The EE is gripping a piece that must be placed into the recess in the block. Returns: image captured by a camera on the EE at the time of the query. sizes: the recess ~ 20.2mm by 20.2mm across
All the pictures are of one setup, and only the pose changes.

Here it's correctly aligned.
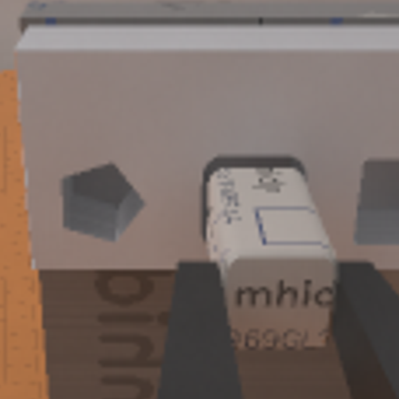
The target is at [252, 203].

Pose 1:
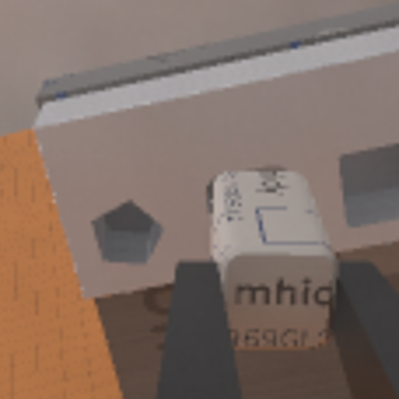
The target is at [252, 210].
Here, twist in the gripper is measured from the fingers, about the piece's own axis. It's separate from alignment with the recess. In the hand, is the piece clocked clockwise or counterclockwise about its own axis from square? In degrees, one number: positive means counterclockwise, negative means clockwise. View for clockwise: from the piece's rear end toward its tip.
0
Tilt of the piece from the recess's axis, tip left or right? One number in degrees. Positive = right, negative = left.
1
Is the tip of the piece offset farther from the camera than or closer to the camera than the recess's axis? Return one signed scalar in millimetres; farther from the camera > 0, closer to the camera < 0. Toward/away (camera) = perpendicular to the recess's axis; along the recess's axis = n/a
-12.2
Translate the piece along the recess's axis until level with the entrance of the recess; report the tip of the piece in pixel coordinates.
[245, 161]
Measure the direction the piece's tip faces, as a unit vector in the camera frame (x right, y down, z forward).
[0.03, -0.46, 0.89]

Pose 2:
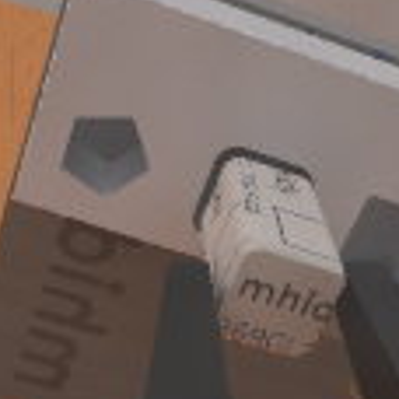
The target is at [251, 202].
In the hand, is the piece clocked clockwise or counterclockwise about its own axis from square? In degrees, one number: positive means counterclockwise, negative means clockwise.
-19
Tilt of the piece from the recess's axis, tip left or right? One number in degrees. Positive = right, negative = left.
0
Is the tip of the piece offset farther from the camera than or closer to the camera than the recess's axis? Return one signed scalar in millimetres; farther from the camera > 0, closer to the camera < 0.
0.3
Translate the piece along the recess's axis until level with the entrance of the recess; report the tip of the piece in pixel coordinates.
[254, 203]
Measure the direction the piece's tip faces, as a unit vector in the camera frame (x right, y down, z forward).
[0.01, -0.50, 0.86]

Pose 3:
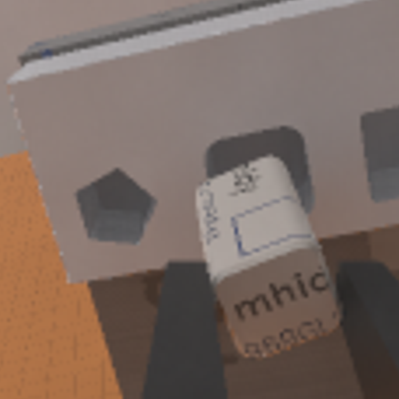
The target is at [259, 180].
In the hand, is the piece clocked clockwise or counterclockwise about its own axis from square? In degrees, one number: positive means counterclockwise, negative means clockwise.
24
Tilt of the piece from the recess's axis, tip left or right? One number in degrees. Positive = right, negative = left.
-6
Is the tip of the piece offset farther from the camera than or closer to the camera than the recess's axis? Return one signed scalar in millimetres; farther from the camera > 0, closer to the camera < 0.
2.6
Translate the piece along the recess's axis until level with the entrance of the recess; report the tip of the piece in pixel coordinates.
[250, 194]
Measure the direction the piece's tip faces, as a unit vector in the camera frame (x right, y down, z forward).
[-0.02, -0.50, 0.86]

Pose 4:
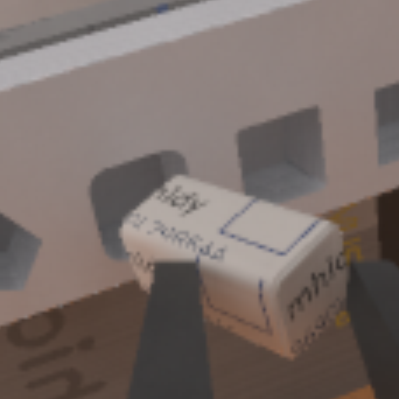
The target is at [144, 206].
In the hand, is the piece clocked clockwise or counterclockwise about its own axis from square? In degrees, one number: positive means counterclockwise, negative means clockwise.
23
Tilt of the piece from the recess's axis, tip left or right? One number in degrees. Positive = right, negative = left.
-24
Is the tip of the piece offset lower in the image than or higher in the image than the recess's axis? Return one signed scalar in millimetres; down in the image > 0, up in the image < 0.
1.9
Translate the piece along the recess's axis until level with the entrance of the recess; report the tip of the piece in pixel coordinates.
[146, 215]
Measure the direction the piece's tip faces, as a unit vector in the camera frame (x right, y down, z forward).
[-0.68, -0.30, 0.67]
